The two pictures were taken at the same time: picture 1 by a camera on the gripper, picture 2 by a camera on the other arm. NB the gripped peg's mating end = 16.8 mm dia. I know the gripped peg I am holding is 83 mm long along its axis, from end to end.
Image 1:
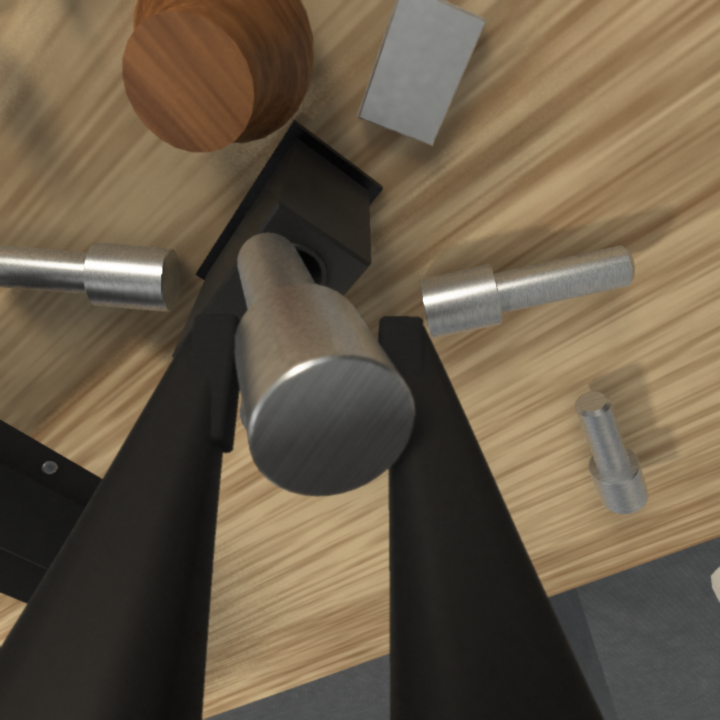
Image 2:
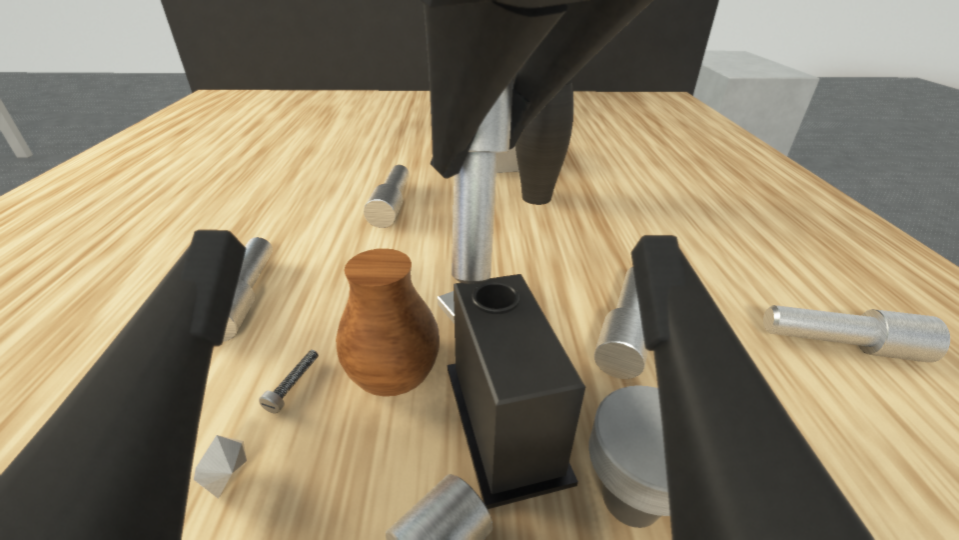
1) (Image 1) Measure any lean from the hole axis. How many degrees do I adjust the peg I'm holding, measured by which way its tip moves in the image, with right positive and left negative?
12.0°

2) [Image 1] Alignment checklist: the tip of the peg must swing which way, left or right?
right

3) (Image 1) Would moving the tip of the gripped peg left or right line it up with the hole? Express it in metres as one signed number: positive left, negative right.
-0.0081

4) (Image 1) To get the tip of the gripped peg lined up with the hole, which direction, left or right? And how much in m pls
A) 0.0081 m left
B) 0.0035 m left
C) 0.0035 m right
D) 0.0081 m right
D

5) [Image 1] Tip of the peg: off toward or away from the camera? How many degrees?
Away, 14.1°

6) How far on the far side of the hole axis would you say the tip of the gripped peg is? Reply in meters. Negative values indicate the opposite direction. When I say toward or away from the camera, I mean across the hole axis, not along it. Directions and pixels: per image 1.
-0.0072

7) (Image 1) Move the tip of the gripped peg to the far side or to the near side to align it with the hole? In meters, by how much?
Far side, 0.0072 m
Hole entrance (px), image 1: [293, 275]
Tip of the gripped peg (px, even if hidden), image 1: [267, 260]
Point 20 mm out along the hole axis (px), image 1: [286, 312]
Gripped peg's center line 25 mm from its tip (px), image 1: [280, 292]
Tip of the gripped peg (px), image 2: [471, 279]
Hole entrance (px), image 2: [495, 295]
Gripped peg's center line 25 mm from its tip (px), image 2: [473, 221]
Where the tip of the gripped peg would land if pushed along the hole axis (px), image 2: [471, 293]
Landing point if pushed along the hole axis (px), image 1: [271, 247]
